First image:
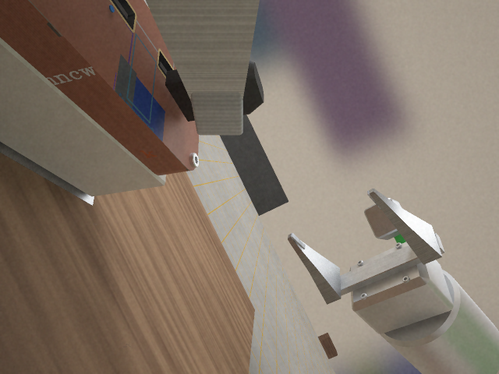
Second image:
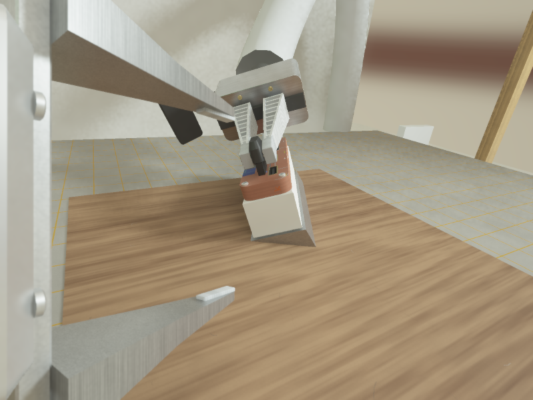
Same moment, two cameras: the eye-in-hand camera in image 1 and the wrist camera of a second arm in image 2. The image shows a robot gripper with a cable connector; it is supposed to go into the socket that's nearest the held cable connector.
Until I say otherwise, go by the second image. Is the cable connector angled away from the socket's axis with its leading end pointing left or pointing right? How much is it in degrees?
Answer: right, 0.3°

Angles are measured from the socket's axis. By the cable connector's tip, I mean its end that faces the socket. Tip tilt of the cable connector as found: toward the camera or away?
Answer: As found, the tip is tilted 2.4° away from the camera.

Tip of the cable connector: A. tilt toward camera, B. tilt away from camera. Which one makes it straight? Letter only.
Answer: A

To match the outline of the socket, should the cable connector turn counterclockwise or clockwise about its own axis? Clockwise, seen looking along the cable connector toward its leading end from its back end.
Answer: counterclockwise

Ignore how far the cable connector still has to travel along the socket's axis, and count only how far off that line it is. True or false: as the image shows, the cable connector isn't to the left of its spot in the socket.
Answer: False

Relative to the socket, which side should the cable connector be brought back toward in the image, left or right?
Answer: Right
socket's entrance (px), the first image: [172, 78]
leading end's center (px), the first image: [177, 97]
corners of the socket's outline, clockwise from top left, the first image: [159, 50], [185, 88], [184, 103], [158, 65]
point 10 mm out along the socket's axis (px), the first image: [197, 72]
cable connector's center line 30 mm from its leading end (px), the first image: [257, 83]
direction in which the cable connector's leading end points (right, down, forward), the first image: [-0.97, 0.12, 0.22]
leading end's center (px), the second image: [263, 171]
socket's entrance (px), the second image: [273, 170]
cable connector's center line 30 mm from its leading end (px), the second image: [253, 139]
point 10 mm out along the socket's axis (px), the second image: [270, 160]
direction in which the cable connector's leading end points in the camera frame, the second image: [0.27, 0.86, 0.44]
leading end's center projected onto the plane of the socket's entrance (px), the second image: [263, 173]
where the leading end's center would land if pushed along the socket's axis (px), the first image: [172, 98]

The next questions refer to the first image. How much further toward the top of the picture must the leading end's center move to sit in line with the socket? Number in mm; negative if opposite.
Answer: 7
